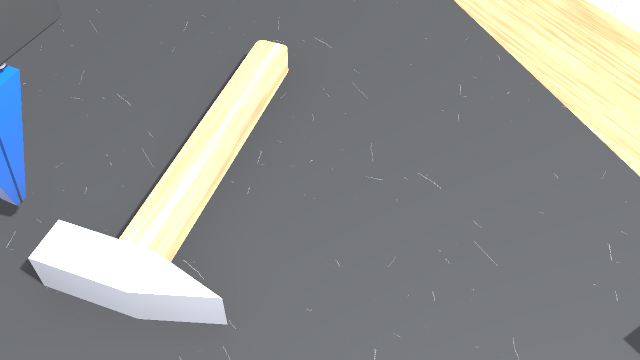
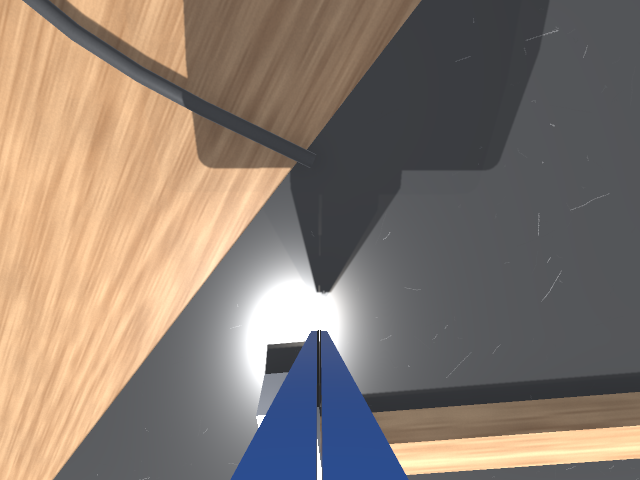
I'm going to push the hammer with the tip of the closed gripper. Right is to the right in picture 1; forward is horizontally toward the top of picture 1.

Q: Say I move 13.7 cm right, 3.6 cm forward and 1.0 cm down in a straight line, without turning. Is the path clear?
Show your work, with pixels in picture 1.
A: Path of the gripper's tip: [14, 199] to [261, 165]
Height above the table: 2.1 cm to 1.1 cm
After 7.8 cm, a finger hits the hammer at [165, 174].
Answer: No
